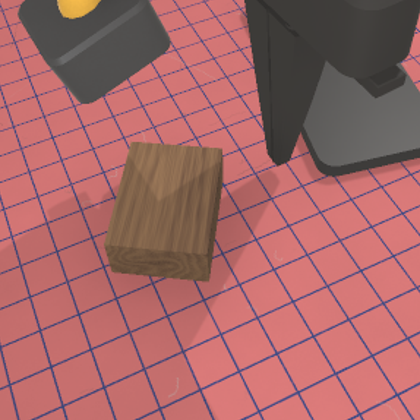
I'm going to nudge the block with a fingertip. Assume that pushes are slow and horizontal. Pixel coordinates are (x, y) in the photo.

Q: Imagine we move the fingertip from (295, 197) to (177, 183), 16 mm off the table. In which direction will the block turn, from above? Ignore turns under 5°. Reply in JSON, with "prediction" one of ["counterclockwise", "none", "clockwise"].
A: {"prediction": "counterclockwise"}
